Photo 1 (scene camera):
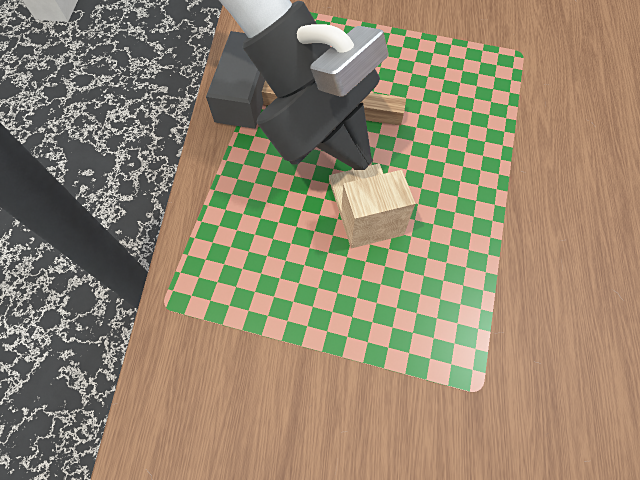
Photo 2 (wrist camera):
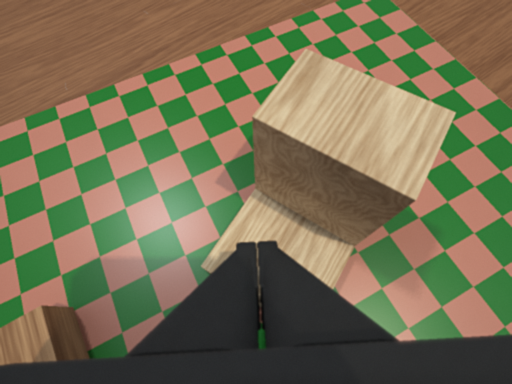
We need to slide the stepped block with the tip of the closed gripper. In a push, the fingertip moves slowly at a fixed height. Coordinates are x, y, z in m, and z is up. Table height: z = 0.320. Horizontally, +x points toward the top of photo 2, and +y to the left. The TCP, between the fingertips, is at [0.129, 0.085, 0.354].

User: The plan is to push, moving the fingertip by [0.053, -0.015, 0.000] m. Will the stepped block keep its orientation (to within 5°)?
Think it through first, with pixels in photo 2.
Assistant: The push goes from [257, 260] to [290, 144].
In photo 2, it goes mostly up.
The center of mass is at [322, 179]. Projected to the push's height, it's at [324, 174].
The push's line passes left of the center of mass.
Pushing up, left of the center of mass, turns it clockwise.
Answer: No.

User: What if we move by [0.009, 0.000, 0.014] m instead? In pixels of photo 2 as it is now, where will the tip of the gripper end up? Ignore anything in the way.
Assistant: [257, 226]

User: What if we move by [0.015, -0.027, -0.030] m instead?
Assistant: [311, 241]
